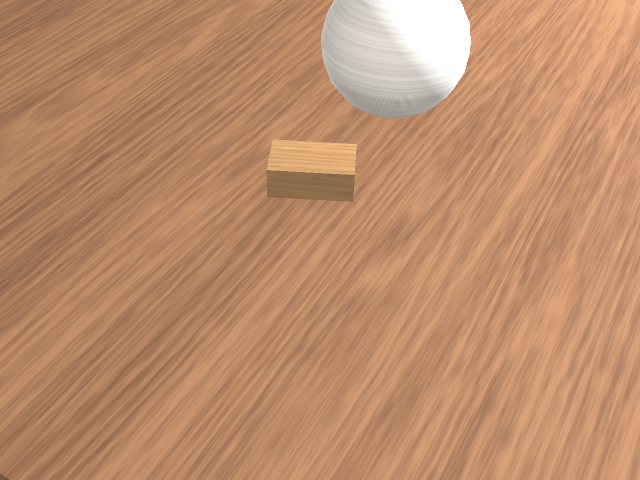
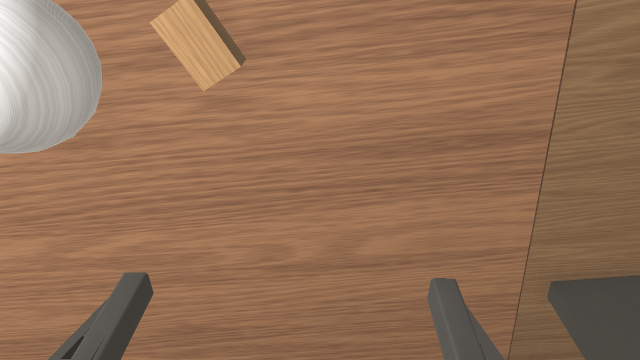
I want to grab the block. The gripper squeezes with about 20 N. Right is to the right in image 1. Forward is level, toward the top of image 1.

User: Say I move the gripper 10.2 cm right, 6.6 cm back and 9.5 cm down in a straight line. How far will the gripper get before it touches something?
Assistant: All the way
